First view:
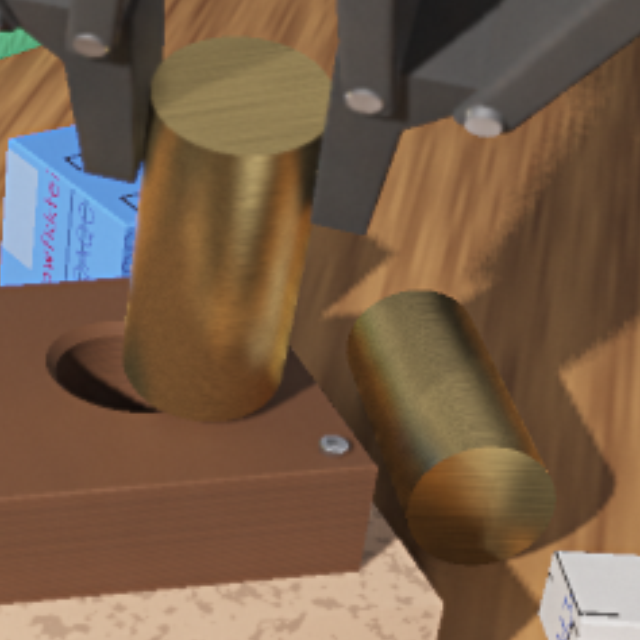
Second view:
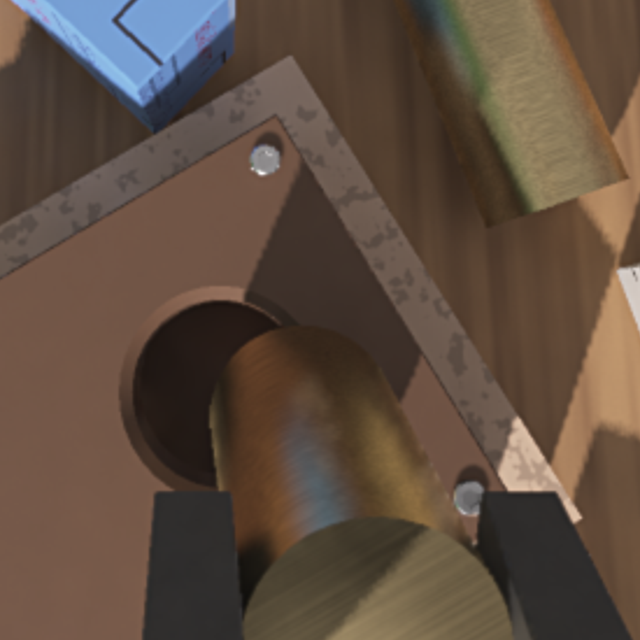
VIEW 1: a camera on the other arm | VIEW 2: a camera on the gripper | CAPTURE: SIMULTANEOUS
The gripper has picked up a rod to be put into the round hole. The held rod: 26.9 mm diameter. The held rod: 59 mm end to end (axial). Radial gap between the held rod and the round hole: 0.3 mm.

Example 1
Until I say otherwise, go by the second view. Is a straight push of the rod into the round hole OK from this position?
Not yet. Tilt the rod's back end 3° left and 17° up in the image, pivoting on its leading end. Shift the rod 12 mm left and 3 mm up in the image. Then guide it straight in.
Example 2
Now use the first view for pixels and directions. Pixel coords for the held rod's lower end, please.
(202, 361)
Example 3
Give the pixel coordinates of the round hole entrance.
(135, 365)
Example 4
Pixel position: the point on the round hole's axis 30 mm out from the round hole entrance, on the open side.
(150, 211)
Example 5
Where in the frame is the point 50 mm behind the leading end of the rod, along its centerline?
(235, 141)
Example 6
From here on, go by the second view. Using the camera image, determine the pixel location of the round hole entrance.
(221, 392)
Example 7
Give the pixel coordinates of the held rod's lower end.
(302, 416)
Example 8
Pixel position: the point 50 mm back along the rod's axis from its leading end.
(360, 600)
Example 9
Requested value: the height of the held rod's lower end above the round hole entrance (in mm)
5 mm
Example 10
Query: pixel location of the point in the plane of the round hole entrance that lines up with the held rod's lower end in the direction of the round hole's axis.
(300, 414)
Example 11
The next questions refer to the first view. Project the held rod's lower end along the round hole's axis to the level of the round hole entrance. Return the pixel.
(198, 386)
